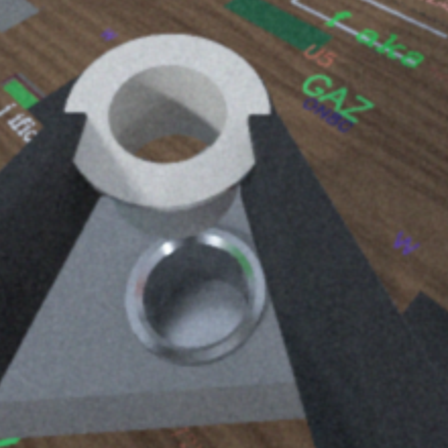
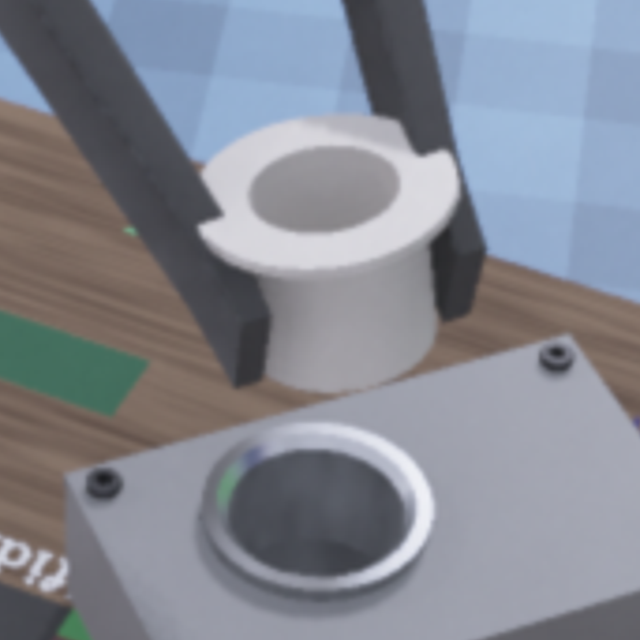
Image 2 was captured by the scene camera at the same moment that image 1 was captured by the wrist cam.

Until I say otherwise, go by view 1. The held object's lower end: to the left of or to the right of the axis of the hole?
right
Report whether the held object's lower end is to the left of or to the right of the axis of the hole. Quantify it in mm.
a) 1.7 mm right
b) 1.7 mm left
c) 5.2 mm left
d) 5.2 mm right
a
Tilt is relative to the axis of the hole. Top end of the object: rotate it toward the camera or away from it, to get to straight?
Away
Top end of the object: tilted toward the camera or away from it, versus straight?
Toward
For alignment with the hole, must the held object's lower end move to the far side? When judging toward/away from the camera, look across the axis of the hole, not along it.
no
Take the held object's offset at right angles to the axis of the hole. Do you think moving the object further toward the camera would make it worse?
No
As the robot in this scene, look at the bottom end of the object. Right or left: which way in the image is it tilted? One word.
left
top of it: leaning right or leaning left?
right
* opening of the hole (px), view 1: (195, 288)
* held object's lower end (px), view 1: (174, 177)
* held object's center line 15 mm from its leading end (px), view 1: (171, 145)
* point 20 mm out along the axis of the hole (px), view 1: (186, 254)
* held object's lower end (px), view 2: (341, 332)
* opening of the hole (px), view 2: (317, 503)
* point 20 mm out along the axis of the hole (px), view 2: (322, 423)
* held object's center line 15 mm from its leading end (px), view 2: (332, 258)
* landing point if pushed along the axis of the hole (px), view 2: (328, 527)
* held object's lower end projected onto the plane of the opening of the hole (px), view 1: (196, 269)
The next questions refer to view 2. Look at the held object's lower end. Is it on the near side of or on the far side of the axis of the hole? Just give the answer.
near side
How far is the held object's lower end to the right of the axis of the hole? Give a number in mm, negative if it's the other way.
2.2
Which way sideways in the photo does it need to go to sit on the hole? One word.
left
